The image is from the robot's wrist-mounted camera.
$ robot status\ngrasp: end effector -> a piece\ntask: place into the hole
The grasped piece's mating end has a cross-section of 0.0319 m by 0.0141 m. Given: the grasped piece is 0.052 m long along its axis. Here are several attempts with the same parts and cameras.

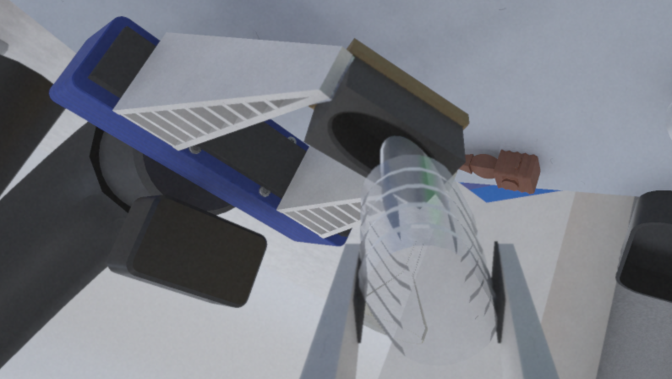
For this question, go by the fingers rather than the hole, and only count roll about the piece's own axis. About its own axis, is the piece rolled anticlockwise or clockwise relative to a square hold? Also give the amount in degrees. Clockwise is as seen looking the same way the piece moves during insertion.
Anticlockwise, 25°
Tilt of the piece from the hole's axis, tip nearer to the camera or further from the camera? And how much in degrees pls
Further, 7°
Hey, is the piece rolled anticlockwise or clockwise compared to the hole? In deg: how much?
Clockwise, 28°
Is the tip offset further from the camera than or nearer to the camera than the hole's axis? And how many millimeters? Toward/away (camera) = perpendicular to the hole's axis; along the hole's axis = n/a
Further, 7.8 mm

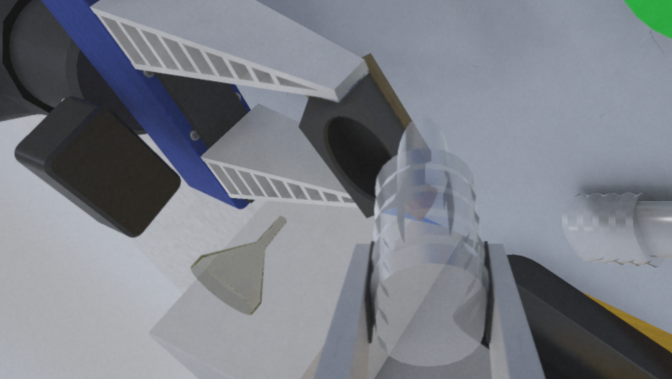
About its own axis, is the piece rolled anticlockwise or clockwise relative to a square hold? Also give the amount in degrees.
0°
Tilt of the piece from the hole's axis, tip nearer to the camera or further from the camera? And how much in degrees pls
Nearer, 2°
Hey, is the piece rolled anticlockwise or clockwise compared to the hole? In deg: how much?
Clockwise, 27°
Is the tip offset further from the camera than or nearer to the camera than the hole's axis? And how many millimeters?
Nearer, 12.0 mm

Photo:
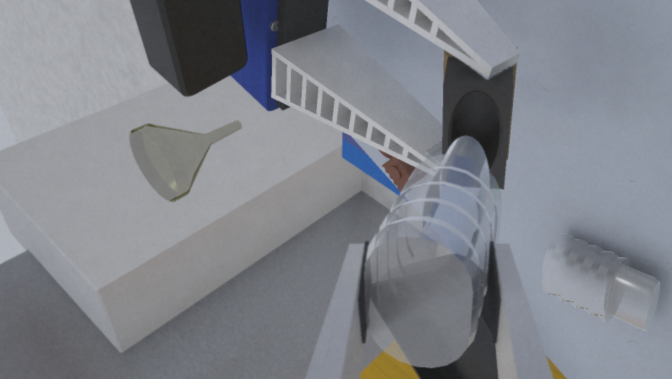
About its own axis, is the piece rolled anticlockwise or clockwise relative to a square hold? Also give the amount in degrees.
Clockwise, 2°
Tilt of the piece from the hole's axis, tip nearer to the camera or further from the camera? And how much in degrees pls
Further, 9°
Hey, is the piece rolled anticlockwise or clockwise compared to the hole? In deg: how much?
0°
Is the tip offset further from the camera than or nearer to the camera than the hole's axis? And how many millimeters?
Nearer, 3.2 mm

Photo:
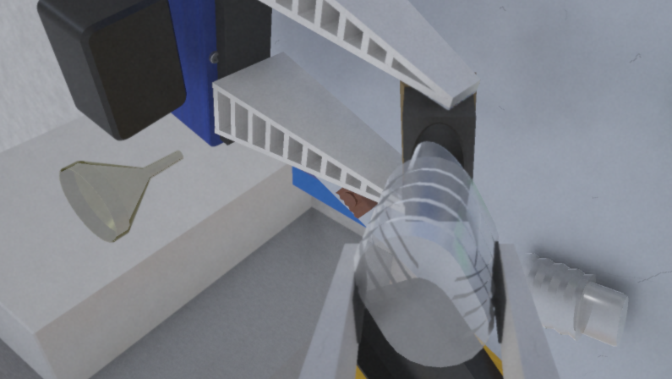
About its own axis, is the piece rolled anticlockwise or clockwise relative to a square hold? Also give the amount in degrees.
Anticlockwise, 27°
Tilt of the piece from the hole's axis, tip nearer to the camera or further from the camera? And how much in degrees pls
Further, 11°
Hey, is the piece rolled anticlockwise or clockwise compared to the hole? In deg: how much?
Anticlockwise, 27°
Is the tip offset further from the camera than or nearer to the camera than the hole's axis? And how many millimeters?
Nearer, 4.5 mm

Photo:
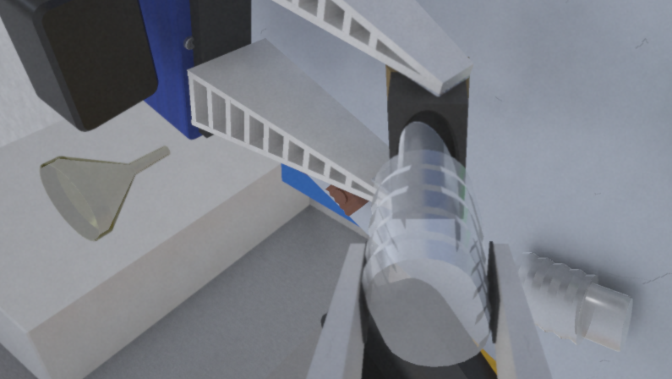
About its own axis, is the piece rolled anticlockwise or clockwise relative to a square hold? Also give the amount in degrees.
Anticlockwise, 15°
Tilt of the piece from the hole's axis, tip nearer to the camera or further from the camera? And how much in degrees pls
0°
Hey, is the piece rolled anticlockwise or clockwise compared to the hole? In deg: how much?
Anticlockwise, 15°
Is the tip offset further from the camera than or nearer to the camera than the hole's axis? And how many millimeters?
Nearer, 0.5 mm

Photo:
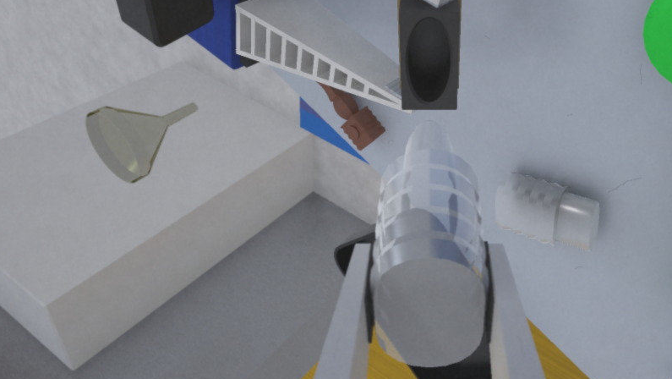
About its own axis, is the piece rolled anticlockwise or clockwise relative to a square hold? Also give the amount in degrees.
0°
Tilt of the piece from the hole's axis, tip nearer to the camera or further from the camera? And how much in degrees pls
0°
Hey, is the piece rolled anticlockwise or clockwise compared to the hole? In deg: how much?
0°
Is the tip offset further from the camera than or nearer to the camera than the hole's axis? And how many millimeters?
0.0 mm

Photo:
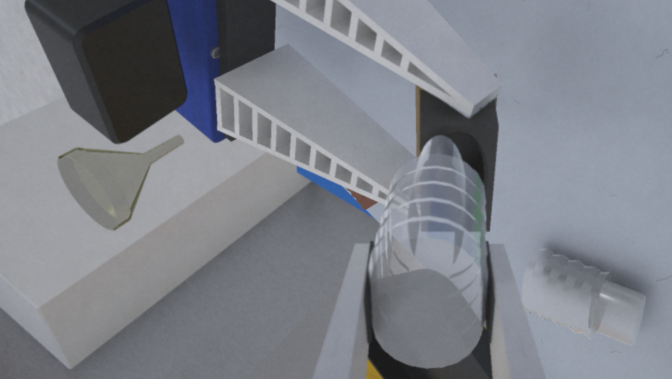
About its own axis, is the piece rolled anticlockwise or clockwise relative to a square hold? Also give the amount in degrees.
0°
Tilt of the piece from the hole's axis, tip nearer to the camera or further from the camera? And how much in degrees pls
Further, 12°
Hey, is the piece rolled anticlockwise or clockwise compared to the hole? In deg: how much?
0°
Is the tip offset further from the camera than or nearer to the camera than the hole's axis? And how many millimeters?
Nearer, 2.1 mm

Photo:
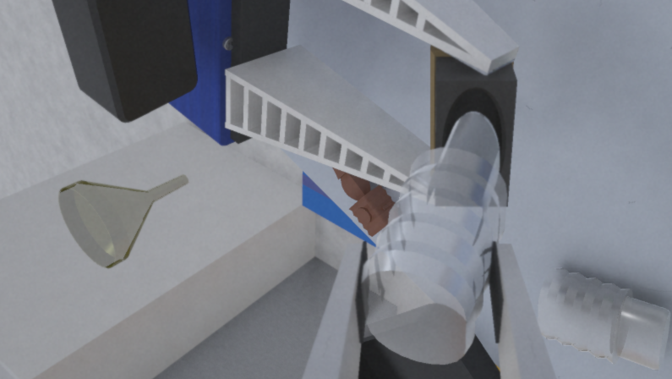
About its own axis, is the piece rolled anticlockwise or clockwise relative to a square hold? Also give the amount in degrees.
Anticlockwise, 2°
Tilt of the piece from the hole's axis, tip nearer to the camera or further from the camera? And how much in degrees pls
Nearer, 12°
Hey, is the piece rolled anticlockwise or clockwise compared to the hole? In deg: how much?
0°
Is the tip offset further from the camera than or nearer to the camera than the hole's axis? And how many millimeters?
Nearer, 0.1 mm
